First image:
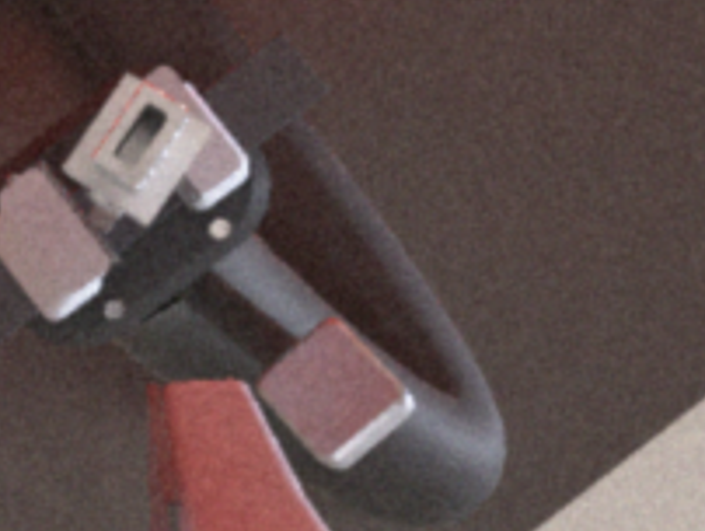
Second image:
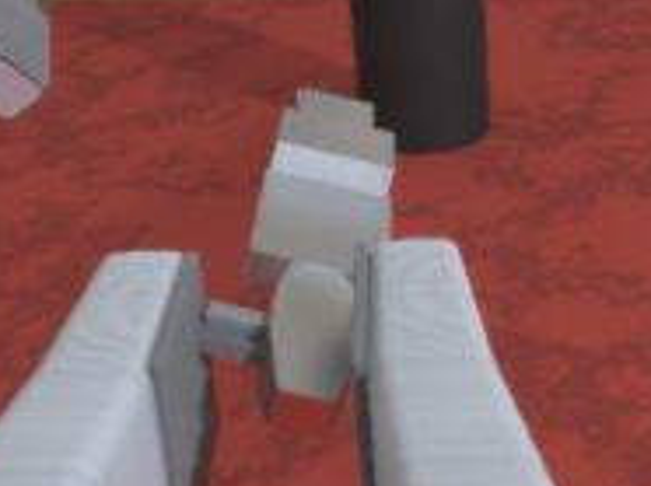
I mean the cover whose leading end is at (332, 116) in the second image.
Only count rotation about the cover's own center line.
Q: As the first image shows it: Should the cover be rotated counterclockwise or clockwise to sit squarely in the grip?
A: Clockwise

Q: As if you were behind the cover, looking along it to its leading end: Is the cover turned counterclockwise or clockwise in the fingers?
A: Clockwise
